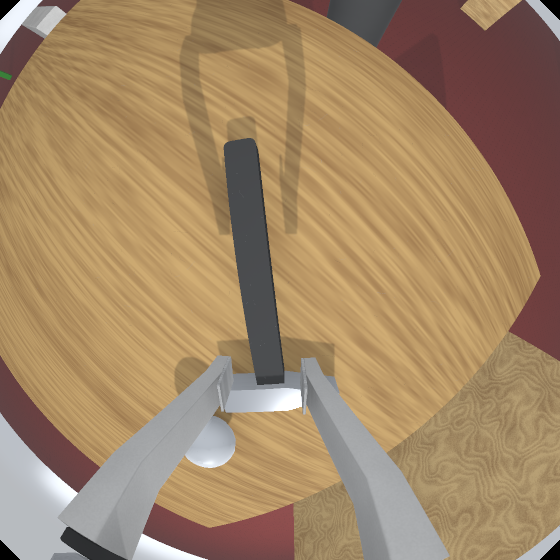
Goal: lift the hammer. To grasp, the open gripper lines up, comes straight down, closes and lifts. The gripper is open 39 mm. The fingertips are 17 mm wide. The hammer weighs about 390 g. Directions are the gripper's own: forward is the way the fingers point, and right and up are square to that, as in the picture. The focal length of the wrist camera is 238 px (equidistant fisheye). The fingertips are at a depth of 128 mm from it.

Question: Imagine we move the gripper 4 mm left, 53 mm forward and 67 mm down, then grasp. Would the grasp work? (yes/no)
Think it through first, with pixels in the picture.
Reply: Open fingertips: [246, 398] and [289, 399]
Their height above the table: 6 mm
Way in: a finger hits the hammer at [290, 406].
Answer: no

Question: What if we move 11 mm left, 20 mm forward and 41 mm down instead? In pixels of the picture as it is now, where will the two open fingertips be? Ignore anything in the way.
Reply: [228, 398] and [281, 400]

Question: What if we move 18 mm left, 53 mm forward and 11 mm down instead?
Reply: [224, 343] and [272, 344]

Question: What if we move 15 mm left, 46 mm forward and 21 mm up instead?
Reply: [223, 309] and [277, 310]

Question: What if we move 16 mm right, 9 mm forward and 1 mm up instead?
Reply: [261, 360] and [326, 360]
